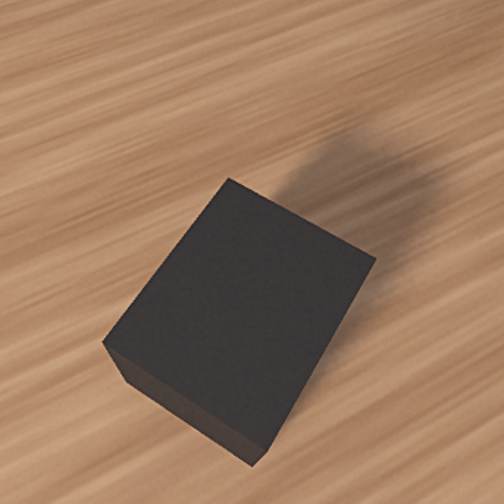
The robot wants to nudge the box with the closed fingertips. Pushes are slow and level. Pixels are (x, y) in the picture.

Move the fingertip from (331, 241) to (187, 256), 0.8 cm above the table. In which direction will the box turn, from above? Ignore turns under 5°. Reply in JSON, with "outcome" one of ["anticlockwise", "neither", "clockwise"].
{"outcome": "anticlockwise"}
